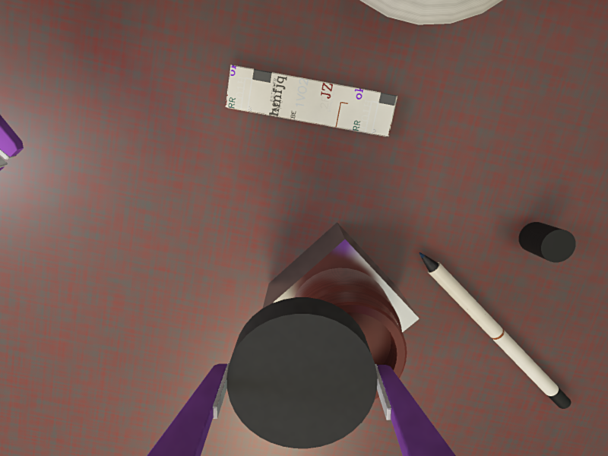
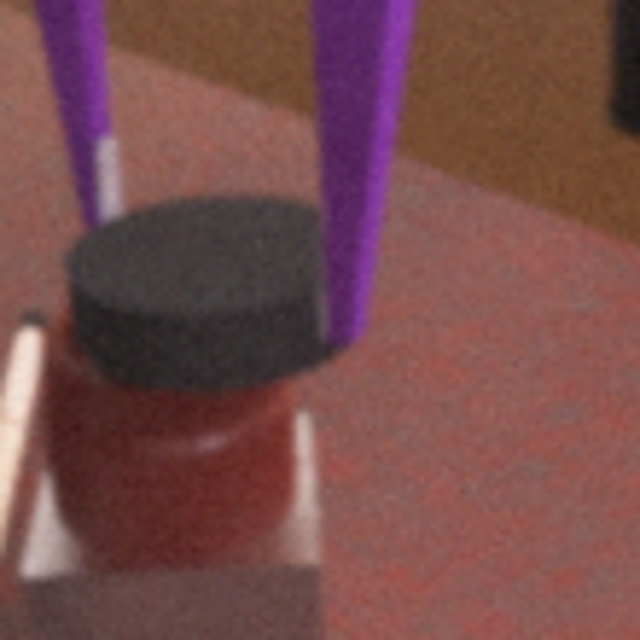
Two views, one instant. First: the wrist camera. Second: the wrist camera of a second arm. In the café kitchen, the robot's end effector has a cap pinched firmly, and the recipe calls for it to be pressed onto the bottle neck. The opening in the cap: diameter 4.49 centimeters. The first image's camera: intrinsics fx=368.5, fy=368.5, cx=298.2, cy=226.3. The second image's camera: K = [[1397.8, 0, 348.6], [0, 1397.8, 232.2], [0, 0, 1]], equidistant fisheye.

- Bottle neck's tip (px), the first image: [349, 356]
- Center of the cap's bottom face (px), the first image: [301, 360]
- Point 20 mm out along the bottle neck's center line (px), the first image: [357, 389]
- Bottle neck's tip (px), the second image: [159, 326]
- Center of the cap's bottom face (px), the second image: [218, 322]
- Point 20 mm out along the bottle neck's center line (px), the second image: [150, 224]
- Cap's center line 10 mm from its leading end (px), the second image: [214, 268]
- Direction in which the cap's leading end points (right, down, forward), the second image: [0.04, 0.92, 0.39]
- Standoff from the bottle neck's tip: 7 mm
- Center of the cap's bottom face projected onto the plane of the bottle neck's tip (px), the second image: [221, 360]
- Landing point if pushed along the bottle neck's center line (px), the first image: [301, 349]

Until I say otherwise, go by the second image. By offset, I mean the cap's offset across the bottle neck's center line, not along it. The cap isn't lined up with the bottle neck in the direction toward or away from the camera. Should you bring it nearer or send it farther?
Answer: Farther

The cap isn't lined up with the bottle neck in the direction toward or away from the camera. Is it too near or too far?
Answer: Too near

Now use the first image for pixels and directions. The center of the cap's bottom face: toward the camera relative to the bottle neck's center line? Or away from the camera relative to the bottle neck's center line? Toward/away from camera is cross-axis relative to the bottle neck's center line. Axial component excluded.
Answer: Toward
